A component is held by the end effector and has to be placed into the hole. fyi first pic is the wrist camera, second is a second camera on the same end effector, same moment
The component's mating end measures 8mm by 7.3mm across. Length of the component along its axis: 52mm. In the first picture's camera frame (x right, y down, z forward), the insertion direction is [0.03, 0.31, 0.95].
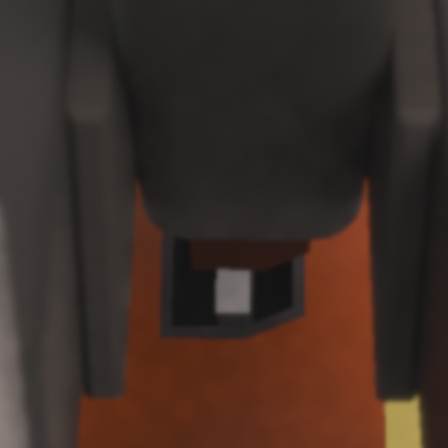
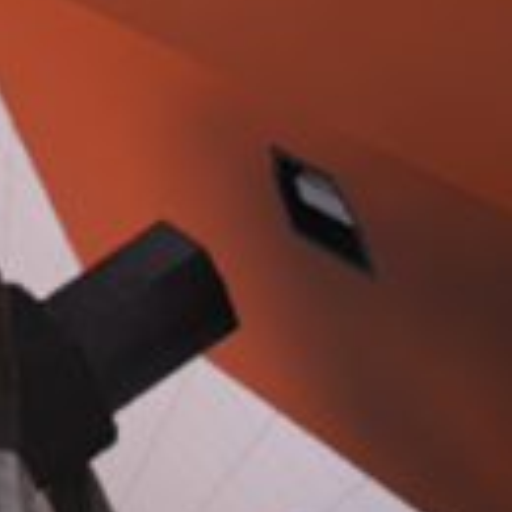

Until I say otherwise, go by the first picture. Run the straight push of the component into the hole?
No. Move the component 1.5 mm left and 0.9 mm down in the image. Then guide it straight in.

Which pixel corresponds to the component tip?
[251, 209]

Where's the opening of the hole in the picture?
[233, 262]

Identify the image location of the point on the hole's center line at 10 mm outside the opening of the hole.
[227, 224]

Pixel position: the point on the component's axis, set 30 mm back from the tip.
[253, 43]

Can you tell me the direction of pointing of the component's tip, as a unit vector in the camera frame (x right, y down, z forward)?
[0.01, 0.33, 0.94]

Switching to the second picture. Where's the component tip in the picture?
[198, 268]

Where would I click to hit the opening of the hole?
[317, 208]

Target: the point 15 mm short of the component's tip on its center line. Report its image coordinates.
[33, 381]

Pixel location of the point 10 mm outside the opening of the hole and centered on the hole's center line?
[212, 286]

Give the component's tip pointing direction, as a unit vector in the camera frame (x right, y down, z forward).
[0.82, -0.56, 0.09]

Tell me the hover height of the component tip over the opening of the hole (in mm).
10.1 mm

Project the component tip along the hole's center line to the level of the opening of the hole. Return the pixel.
[304, 189]

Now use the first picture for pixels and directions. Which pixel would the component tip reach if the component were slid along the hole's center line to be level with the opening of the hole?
[255, 248]
